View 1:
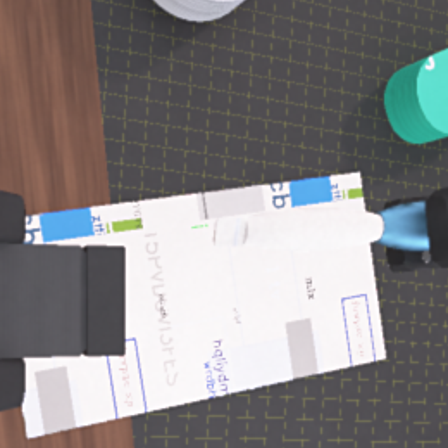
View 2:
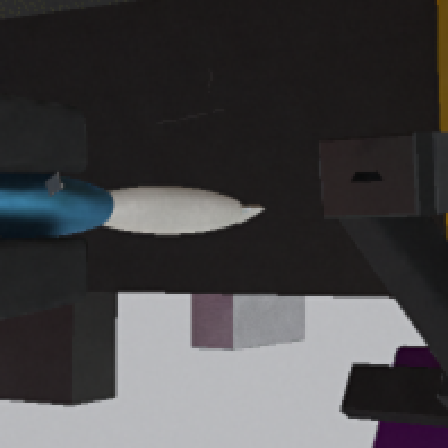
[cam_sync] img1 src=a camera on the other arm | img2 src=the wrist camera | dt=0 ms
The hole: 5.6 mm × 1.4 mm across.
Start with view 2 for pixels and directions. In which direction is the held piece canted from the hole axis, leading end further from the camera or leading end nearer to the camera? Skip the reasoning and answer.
Nearer
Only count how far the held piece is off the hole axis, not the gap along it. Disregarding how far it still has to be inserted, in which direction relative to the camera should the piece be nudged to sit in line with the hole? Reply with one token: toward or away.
toward
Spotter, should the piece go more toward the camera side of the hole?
Yes
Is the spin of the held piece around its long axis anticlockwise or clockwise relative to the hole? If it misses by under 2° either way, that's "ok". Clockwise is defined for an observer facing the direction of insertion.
Anticlockwise
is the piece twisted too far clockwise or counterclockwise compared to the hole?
counterclockwise
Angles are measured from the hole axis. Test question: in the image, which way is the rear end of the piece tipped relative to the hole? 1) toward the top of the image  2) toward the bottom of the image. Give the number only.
1
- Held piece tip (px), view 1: (214, 231)
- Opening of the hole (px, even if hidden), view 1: (118, 300)
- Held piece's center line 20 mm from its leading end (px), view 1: (332, 228)
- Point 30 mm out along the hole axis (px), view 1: (302, 300)
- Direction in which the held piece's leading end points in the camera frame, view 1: [-0.94, 0.05, -0.32]
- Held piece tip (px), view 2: (252, 213)
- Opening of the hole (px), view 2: (366, 176)
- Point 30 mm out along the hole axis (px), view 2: (243, 183)
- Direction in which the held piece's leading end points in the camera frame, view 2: [0.58, 0.03, 0.81]
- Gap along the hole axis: 13.9 mm
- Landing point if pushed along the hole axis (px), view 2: (307, 207)
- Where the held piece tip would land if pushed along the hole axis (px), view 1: (124, 229)
